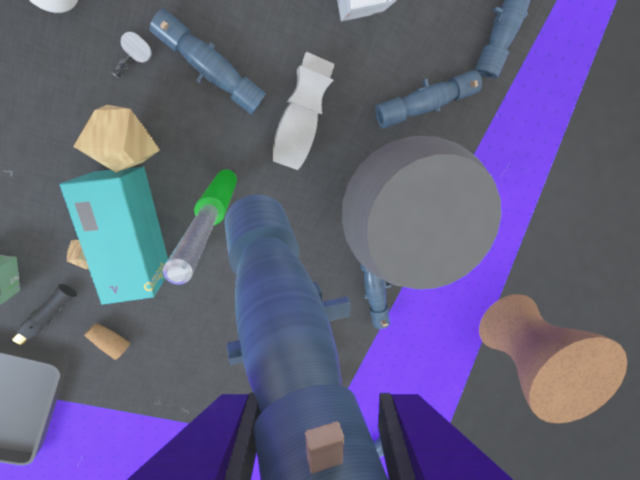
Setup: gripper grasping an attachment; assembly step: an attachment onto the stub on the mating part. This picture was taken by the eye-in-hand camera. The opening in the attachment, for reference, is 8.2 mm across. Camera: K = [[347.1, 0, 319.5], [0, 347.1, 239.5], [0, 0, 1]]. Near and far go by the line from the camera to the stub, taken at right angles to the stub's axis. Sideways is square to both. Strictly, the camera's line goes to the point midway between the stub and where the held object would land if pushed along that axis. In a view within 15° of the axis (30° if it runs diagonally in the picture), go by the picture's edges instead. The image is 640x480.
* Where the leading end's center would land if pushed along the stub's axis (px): [256, 216]
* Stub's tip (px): [176, 274]
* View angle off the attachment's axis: 31°
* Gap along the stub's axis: 4.2 mm

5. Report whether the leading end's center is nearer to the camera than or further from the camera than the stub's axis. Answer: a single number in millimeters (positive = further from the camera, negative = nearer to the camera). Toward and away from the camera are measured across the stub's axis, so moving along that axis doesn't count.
-22.4

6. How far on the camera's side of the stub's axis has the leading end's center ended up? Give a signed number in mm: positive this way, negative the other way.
22.4
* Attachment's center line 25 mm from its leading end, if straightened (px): [253, 261]

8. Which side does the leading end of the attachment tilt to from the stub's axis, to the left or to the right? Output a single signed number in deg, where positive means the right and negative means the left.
-12

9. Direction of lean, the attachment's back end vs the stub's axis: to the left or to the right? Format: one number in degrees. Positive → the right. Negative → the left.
12
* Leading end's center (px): [256, 221]

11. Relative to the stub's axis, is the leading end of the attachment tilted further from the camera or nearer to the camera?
Nearer
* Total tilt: 16°
